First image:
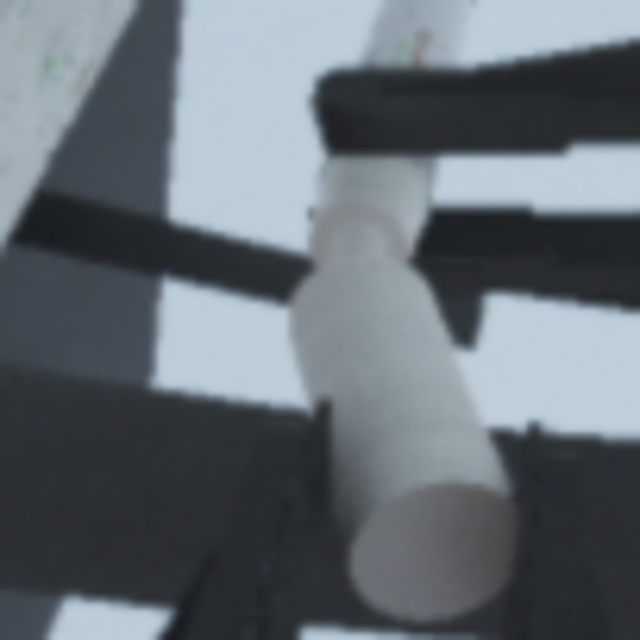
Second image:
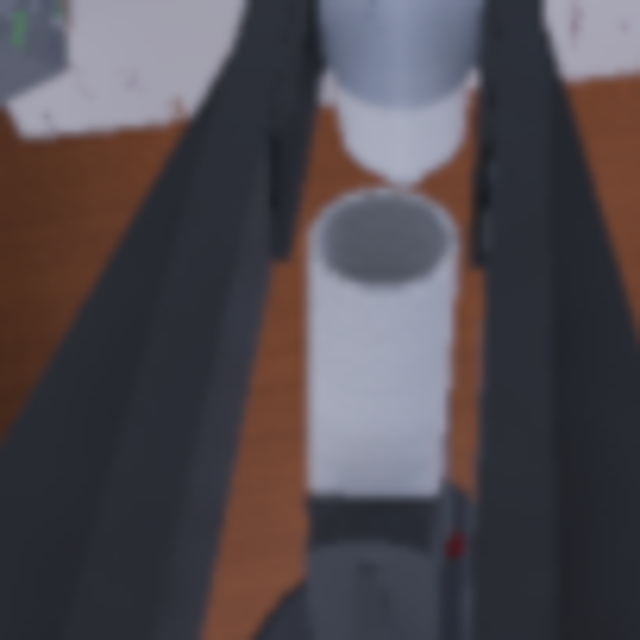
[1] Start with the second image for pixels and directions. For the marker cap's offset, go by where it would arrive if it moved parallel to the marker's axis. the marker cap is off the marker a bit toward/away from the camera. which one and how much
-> toward, 3 mm
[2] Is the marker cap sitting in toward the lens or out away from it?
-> in
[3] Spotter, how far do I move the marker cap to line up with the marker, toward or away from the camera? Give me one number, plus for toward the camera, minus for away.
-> -3 mm
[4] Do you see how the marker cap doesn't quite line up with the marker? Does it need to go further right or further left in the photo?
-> It needs to go further right.
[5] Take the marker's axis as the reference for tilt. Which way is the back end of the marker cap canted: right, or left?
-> It's canted left.
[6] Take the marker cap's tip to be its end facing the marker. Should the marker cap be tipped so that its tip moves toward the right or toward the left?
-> Its tip should move toward the left.
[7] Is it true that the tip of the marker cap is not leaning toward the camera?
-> Yes
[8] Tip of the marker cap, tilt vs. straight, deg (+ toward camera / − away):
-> -17°
